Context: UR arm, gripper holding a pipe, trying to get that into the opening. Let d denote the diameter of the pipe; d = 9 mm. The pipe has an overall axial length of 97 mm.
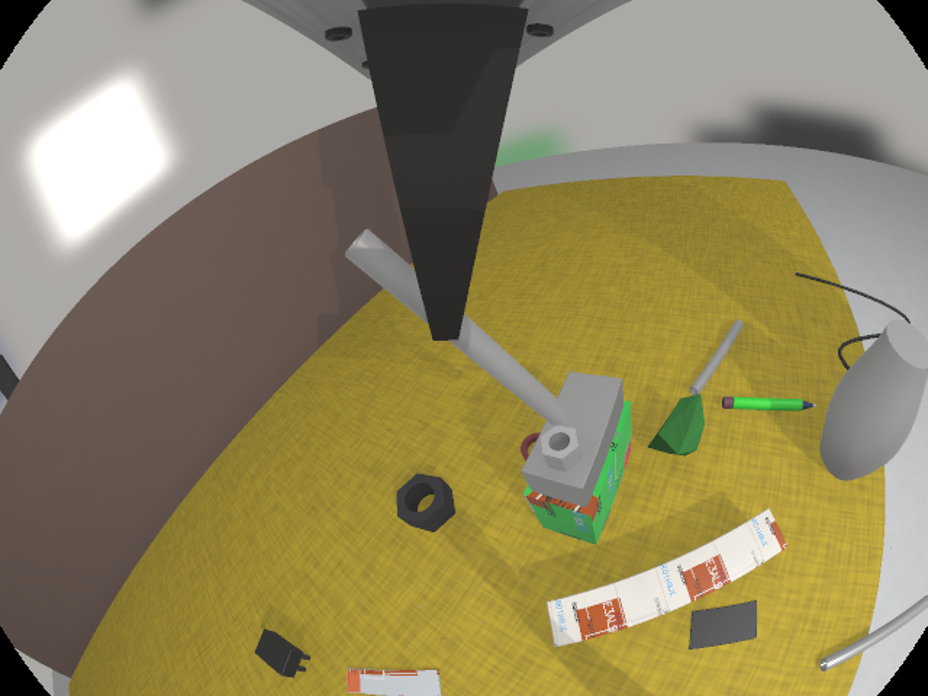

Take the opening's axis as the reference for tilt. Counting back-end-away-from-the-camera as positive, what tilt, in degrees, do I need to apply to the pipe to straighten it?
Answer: 2 degrees
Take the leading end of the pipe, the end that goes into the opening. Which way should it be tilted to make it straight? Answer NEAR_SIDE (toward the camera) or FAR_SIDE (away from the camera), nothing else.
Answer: NEAR_SIDE
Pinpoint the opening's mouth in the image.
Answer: (559, 441)
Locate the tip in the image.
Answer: (558, 415)
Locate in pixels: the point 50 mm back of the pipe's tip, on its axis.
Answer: (477, 345)
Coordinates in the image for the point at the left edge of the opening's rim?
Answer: (548, 444)
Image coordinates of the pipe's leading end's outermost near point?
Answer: (561, 424)
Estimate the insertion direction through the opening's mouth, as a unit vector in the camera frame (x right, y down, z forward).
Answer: [0.37, 0.73, 0.58]
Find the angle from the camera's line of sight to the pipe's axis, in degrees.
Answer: 40°
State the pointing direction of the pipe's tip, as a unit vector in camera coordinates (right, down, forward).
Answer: [0.67, 0.55, 0.50]
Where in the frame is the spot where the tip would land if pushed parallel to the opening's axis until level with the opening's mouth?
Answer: (565, 440)
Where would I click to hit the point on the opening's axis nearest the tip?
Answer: (551, 416)
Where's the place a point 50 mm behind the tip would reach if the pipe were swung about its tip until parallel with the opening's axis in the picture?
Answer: (527, 315)
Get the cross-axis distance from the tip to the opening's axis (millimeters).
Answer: 2.8 mm
